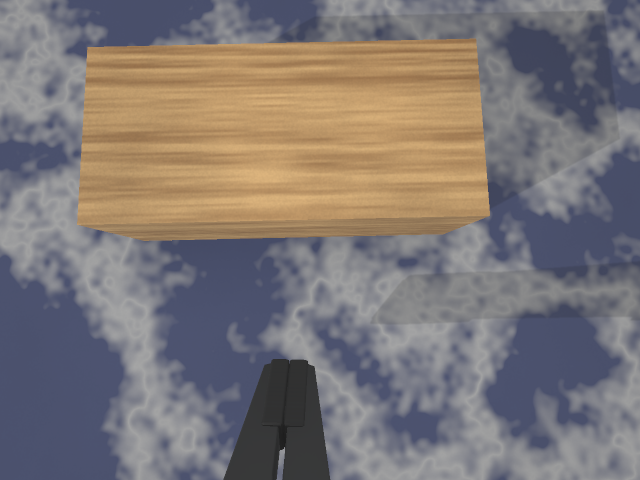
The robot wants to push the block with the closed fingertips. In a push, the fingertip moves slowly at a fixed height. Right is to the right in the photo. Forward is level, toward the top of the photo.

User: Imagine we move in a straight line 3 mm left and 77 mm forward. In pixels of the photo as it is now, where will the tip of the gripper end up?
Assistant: (285, 161)

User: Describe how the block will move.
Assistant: It slides along with almost no turn.
